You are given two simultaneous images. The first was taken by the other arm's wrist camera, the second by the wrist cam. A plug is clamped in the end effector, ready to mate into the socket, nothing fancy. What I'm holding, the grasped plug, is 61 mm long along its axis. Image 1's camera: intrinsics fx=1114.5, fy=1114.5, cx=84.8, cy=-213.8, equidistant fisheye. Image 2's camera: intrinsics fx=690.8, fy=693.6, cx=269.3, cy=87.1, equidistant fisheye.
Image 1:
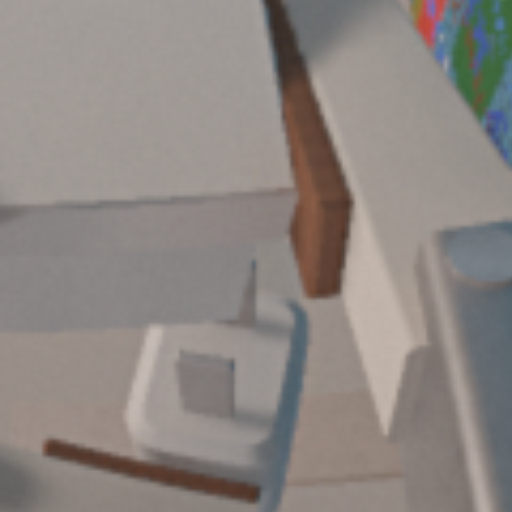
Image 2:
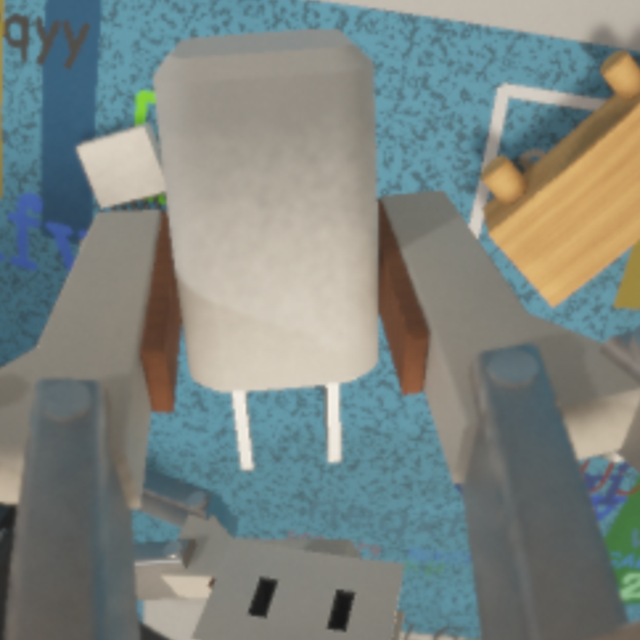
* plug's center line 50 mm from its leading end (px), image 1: (223, 434)
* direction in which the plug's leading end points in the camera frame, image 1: [-0.12, -0.77, -0.63]
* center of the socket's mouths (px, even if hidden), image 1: (103, 184)
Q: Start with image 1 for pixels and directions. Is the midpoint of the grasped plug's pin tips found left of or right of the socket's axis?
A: right
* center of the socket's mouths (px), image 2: (301, 604)
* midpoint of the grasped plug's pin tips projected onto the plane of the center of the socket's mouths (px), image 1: (236, 213)
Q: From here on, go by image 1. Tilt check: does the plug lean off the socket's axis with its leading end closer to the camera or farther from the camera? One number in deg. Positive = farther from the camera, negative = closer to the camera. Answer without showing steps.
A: 1.4
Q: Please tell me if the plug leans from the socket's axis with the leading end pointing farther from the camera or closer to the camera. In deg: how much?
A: farther, 1.4°
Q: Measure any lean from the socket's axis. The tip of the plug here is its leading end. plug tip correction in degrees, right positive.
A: 5.8
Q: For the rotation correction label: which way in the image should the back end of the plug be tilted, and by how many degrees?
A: Left, 5.8°
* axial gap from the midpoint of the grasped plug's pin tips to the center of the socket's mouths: 24.6 mm
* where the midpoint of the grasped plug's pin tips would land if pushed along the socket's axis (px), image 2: (294, 543)
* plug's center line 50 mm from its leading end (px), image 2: (266, 131)
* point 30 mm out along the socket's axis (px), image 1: (105, 301)
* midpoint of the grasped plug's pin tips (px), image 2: (289, 453)
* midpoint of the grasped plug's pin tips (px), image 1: (216, 308)
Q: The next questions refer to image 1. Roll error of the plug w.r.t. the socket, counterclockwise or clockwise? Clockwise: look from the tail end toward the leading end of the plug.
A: counterclockwise
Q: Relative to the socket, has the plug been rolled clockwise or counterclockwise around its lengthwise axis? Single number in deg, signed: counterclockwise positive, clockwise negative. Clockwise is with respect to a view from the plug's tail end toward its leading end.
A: 17.7
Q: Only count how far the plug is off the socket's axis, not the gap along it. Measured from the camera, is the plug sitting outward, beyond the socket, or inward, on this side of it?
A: Inward
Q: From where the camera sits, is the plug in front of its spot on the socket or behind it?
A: in front
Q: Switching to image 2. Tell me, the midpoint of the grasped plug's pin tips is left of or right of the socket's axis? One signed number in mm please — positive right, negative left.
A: -0.6
